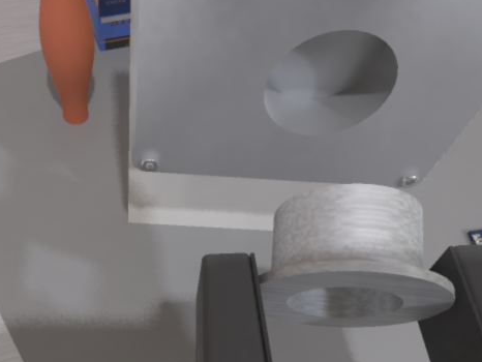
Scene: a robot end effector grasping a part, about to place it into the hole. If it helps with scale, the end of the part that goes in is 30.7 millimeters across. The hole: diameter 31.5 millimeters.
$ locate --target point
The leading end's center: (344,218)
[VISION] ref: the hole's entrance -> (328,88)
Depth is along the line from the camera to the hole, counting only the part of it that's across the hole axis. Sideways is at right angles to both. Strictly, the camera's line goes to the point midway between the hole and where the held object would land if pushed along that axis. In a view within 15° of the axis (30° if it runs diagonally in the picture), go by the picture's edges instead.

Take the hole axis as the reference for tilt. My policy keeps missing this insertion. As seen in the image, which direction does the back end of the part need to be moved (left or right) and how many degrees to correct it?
Right, 8.2 degrees
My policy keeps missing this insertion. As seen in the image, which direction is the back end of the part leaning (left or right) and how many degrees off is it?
Left, 8.2 degrees
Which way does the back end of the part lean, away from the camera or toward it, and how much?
Away from the camera, 7.9 degrees.
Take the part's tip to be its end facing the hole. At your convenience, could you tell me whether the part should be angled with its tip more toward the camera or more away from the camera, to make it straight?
Away
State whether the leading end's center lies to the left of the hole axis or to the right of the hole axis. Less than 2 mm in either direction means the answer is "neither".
neither
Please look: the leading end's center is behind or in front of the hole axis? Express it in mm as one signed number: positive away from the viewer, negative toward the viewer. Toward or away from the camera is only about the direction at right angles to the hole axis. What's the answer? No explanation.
1.5
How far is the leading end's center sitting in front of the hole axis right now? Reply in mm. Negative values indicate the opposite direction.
-1.5
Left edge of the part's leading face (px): (275,223)
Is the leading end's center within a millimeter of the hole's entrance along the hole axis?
No
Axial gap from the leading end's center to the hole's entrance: 36.9 mm
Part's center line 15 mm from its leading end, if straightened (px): (353,278)
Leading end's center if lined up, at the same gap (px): (347,214)
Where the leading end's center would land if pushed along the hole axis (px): (327,93)
